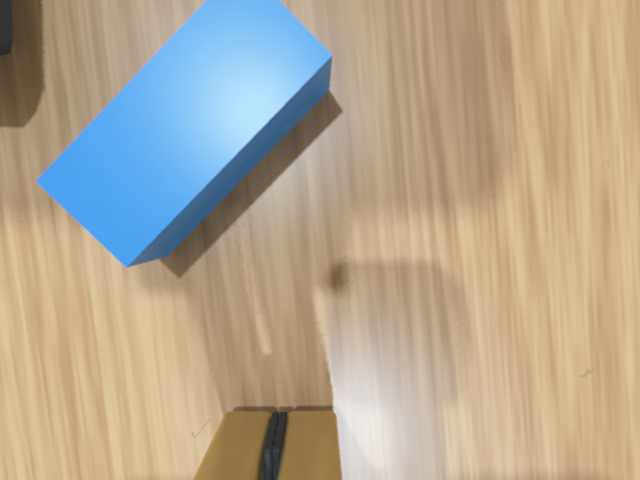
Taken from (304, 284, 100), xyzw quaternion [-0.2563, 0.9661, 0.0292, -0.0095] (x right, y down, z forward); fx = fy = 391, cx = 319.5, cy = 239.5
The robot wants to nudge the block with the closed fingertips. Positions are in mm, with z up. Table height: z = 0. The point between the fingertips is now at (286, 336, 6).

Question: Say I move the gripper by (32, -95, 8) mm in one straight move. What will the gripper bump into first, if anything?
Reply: The block

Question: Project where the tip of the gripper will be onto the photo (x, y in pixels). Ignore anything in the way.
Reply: (363, 9)

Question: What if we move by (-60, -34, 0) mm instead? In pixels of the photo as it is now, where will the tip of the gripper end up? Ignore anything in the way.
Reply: (558, 436)

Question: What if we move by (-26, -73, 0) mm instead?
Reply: (522, 230)

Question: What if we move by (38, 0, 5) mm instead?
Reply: (133, 368)
